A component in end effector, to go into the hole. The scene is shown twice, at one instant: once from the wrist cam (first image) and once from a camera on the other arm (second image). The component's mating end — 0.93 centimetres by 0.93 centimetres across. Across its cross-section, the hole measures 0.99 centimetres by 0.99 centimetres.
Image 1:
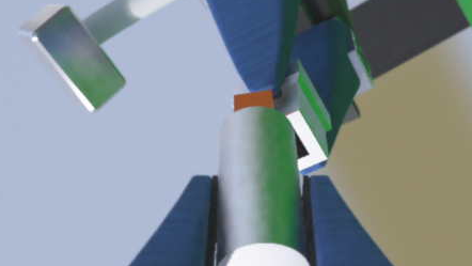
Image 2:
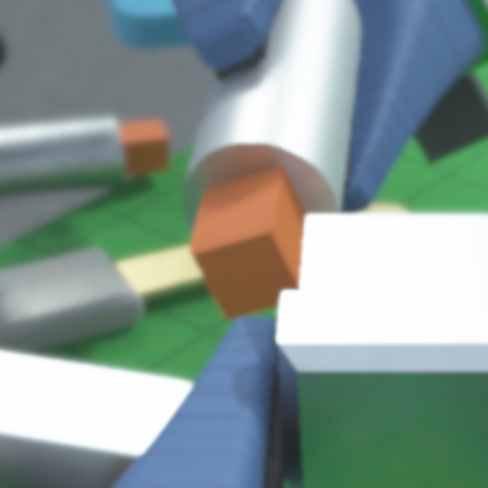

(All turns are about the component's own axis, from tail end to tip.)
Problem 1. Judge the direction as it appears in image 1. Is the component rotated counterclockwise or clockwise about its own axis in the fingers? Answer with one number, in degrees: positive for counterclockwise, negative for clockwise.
7.6
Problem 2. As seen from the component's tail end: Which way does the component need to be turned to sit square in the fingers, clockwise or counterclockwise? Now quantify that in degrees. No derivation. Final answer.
7.6° clockwise
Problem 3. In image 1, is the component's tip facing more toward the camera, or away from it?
Away
